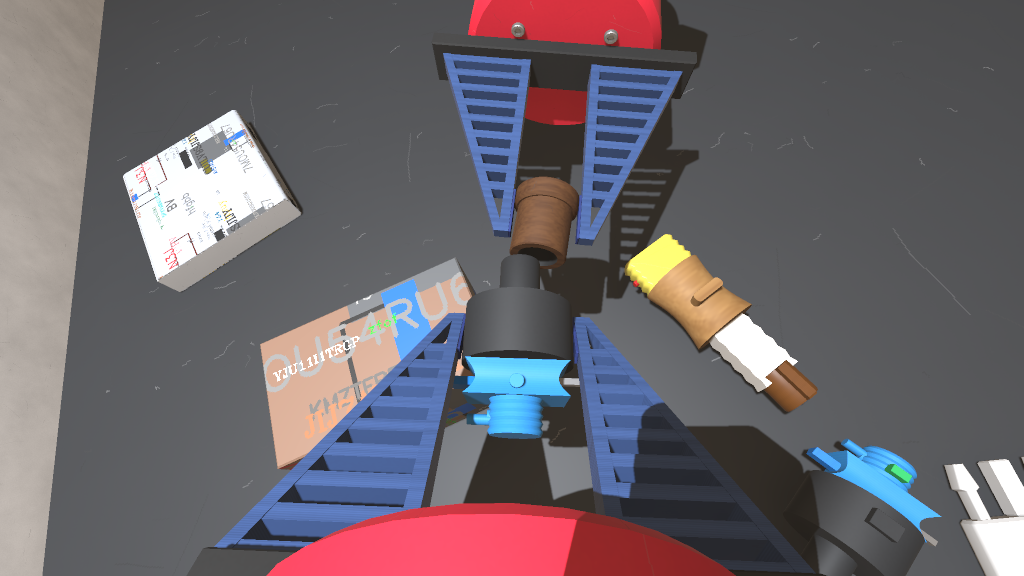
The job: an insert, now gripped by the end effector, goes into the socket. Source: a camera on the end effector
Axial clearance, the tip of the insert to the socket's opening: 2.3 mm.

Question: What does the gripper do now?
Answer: Swing the insert's tail end 8 degrees left and 4 degrees farther from the camera, pivoting on its tip. Shift the insert 4.9 mm right and 2.1 mm closer to the camera. Then slide it straight in.
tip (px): (520, 263)
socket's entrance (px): (537, 257)
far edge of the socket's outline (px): (535, 265)
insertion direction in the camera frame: [0.18, -0.91, 0.37]
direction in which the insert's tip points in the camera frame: [0.04, -0.91, 0.42]
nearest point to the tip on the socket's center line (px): (536, 263)
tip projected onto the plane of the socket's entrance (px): (521, 257)
